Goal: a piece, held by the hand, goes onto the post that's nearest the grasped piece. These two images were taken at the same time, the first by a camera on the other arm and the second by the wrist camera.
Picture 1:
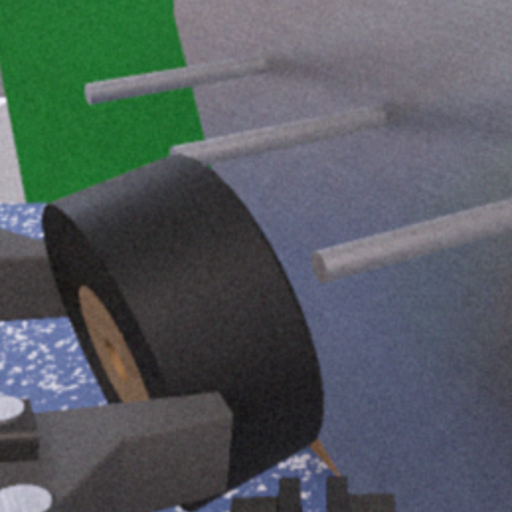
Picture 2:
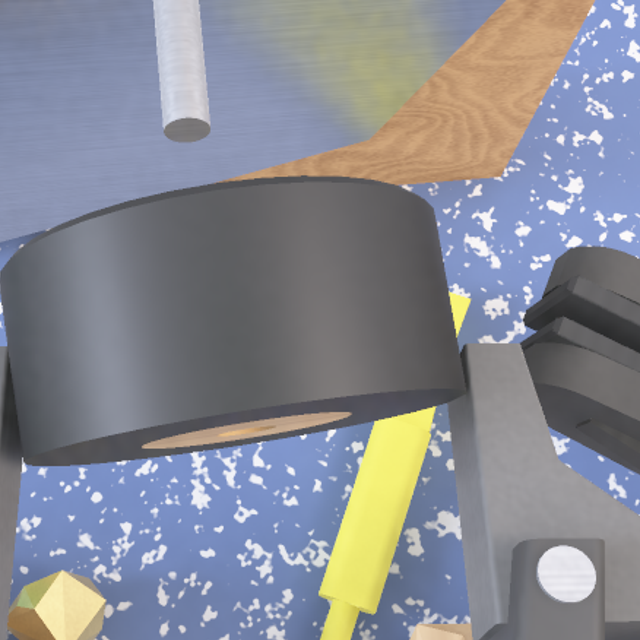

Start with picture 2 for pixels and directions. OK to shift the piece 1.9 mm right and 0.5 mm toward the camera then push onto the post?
Not yet. That move goes the wrong way. Swing the piece's rear end 4° left and 9° toward the camera, pivoting on its leading end. Move the piece 1.9 mm left and 0.5 mm toward the camera. Then push it straight on.
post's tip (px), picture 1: [319, 267]
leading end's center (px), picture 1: [240, 301]
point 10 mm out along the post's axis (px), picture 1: [250, 286]
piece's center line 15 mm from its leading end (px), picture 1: [132, 352]
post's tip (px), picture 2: [187, 130]
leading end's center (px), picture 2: [218, 251]
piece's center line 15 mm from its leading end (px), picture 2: [243, 408]
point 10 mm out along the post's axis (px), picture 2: [195, 226]
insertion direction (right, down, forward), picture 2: [-0.10, -0.97, 0.23]
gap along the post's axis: 12.4 mm
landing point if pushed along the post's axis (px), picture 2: [207, 131]
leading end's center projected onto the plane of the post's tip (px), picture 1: [326, 276]
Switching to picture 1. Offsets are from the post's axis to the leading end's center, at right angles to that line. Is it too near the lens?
Yes
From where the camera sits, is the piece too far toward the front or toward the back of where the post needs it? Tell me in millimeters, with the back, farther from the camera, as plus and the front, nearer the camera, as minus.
-1.5 mm
